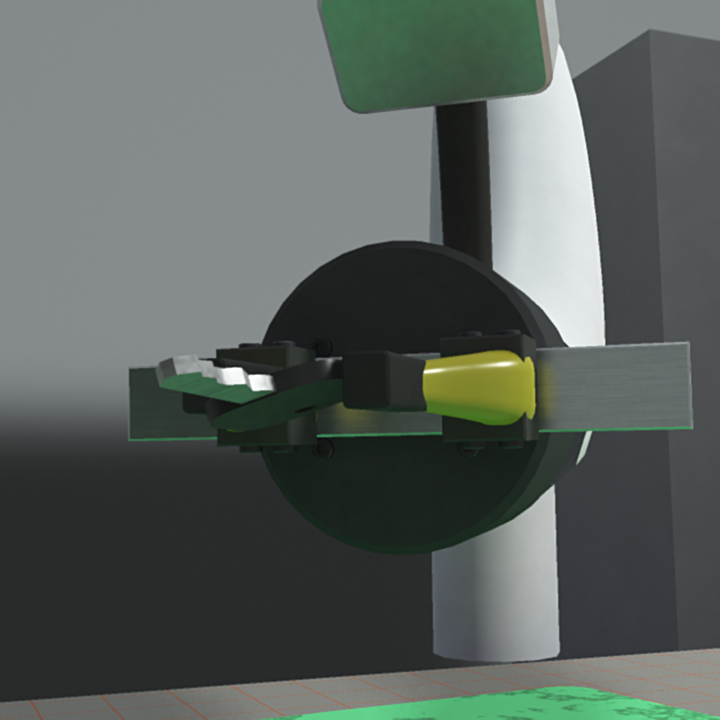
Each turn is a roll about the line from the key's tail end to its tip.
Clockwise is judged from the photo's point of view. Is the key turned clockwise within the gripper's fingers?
No
